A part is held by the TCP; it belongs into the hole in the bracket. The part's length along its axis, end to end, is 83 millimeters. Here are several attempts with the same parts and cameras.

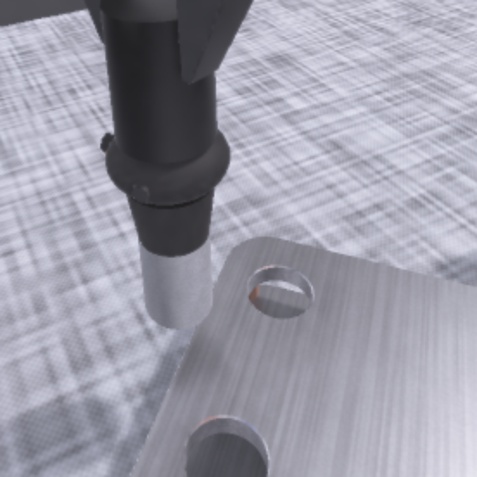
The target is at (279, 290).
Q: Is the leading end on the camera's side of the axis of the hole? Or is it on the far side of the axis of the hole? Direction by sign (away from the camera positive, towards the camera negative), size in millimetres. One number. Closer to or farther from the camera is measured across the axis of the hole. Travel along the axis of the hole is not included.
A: -14.4

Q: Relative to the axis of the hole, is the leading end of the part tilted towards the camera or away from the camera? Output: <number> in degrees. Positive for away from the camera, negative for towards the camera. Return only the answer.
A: 0

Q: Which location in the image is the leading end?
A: (179, 302)

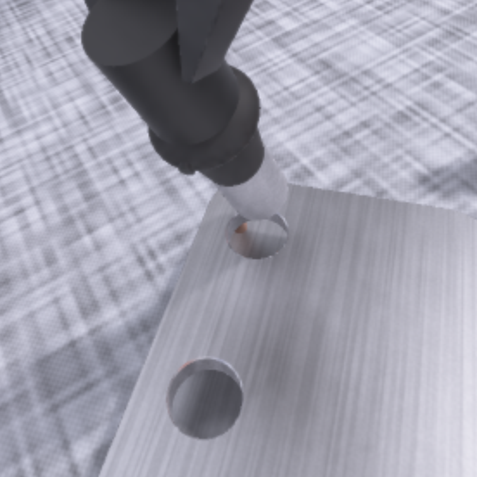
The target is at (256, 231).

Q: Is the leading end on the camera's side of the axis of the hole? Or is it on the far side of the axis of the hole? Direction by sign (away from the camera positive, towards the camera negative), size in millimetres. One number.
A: +3.0

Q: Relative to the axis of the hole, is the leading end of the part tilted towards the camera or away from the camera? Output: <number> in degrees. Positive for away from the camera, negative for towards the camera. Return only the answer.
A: +15

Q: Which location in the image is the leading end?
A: (259, 192)
